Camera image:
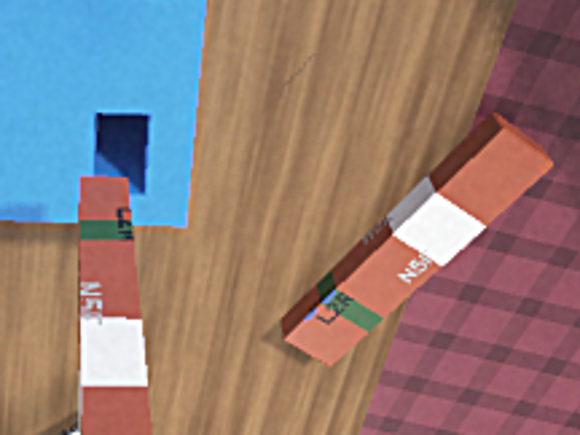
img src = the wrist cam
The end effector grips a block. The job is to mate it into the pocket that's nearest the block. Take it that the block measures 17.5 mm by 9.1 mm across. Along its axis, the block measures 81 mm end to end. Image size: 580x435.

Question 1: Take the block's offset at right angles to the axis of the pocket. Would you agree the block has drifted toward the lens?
Yes
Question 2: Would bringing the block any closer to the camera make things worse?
Yes
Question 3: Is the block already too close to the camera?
Yes
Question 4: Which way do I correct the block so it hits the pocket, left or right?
right
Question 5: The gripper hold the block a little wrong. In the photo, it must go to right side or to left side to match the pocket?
Right side
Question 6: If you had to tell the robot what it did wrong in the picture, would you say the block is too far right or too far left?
I'd say it's too far left.
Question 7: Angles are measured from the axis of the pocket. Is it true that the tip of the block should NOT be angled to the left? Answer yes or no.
yes
